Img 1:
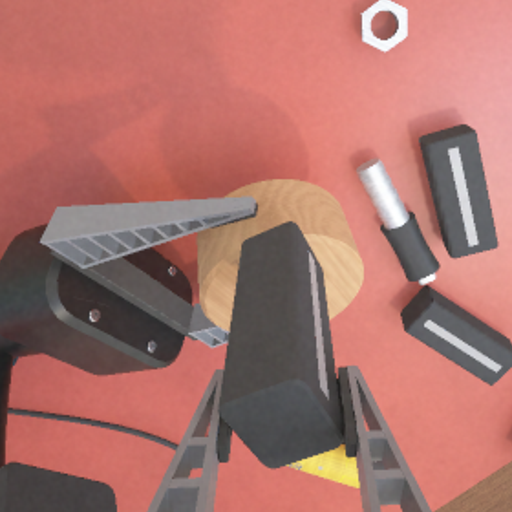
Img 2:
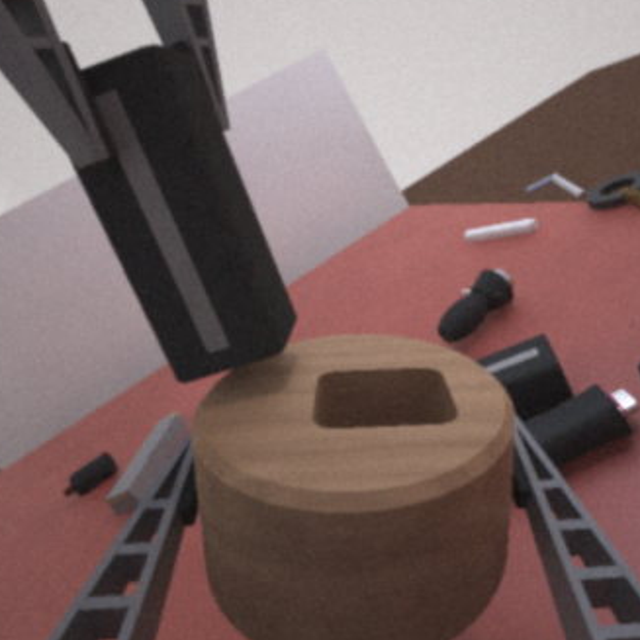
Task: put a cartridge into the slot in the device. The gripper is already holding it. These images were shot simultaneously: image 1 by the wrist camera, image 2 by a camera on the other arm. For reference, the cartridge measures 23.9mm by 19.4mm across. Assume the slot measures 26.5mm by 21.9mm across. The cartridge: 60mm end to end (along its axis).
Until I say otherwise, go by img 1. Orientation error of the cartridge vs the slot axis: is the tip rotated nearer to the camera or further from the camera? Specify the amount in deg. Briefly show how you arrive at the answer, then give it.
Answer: If it were straight, the cartridge would be seen about 51° from end-on
It's seen about 35° from end-on
Its back end leans 51 - 35 = 16° nearer to the camera, so its tip points further from the camera
=> further, 16 degrees
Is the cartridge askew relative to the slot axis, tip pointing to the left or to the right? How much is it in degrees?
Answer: right, 7 degrees
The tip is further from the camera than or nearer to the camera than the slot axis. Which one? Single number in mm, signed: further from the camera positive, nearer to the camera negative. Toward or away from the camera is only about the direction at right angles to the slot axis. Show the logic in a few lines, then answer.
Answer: Img 1: tip at [283, 257], slot at [287, 303]
Img 2: tip at [242, 349], slot at [383, 394]
Let g be the gap along the axis, d the offset away from img 1's camera, and s the offset to the right in img 1
s ≈ 2.1 mm
In img 1 it looks -14.3 mm out along the axis: 0.84 g + 0.55 d = -14.3
In img 2 it looks -30.5 mm across the axis (right is positive): 0.95 d + 0.3 s = -30.5
Solving: g = 4.4 mm, d = -32.8 mm
=> -32.8
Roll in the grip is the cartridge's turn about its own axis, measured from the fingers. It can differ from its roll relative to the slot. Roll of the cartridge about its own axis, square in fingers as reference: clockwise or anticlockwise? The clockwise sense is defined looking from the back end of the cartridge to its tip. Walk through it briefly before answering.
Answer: Across its tip, its midline runs from [258, 268] to [308, 247]
Square in the fingers, that would run from [255, 258] to [311, 257]
So it's rolled about 26° anticlockwise
=> anticlockwise
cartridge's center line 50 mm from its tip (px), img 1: [283, 388]
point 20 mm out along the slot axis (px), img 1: [297, 351]
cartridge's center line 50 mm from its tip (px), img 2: [142, 123]
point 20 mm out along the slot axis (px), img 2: [382, 296]
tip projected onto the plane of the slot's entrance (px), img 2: [243, 368]
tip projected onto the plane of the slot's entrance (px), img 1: [280, 247]
